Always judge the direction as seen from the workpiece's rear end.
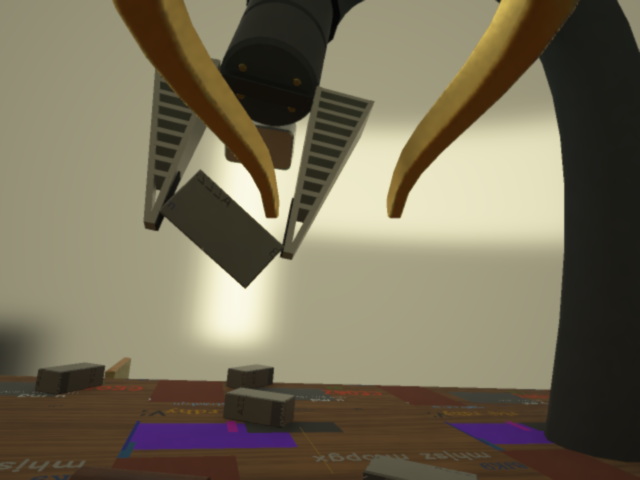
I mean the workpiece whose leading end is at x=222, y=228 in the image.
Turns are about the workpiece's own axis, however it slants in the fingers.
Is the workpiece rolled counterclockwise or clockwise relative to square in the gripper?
counterclockwise

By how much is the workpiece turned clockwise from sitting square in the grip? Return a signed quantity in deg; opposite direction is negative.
-30
